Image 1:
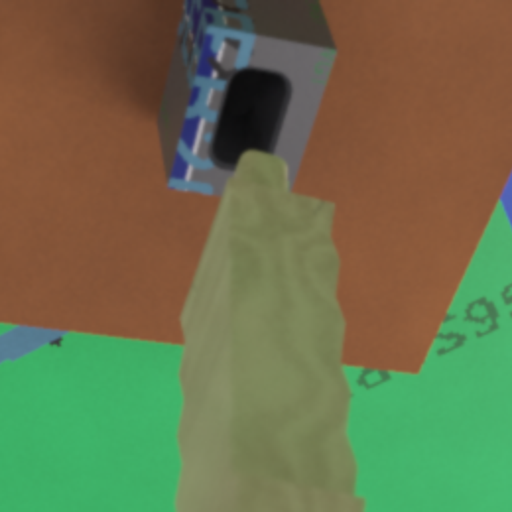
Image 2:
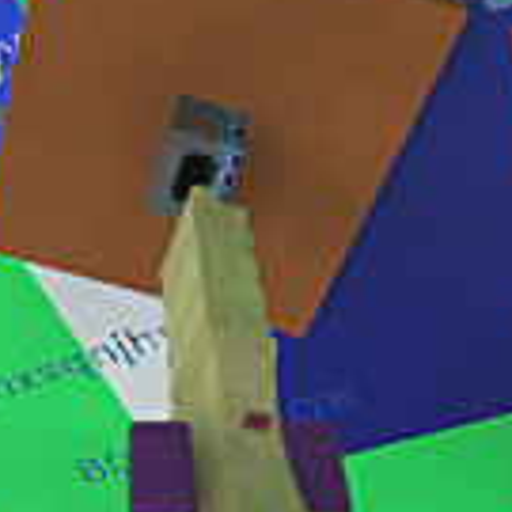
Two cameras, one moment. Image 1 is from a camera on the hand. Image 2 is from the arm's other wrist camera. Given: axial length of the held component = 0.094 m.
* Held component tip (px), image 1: [252, 191]
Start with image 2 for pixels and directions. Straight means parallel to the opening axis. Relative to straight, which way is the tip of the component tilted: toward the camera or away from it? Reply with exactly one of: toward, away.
away
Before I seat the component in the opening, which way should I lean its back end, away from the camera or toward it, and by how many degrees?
Away from the camera, by 3 degrees.
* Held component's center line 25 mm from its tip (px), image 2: [207, 280]
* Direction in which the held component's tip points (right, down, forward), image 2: [-0.06, -0.66, 0.74]
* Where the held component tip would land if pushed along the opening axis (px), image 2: [200, 175]
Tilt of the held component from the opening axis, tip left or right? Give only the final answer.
Left
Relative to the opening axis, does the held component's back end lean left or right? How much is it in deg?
7 deg right
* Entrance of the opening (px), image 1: [249, 121]
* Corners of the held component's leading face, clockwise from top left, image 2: [193, 184], [217, 190], [201, 232], [177, 226]
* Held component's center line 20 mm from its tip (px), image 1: [255, 309]
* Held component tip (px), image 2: [197, 208]
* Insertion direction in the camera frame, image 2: [0.06, -0.70, 0.71]
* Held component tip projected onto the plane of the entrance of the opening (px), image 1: [238, 132]
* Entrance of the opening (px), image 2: [193, 180]
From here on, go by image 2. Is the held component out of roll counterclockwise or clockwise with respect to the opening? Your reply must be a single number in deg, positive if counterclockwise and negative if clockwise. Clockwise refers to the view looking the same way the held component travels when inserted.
-2
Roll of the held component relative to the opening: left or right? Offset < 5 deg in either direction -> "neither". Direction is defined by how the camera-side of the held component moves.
neither
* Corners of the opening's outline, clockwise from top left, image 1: [234, 67], [292, 78], [263, 171], [208, 163]
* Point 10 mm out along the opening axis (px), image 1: [261, 168]
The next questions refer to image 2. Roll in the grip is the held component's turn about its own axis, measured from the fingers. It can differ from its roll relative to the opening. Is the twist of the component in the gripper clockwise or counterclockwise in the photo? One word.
clockwise
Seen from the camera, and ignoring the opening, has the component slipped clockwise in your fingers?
Yes
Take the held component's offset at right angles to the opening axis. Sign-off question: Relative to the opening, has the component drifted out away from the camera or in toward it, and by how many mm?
In toward the camera, 1 mm
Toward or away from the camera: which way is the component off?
Toward the camera
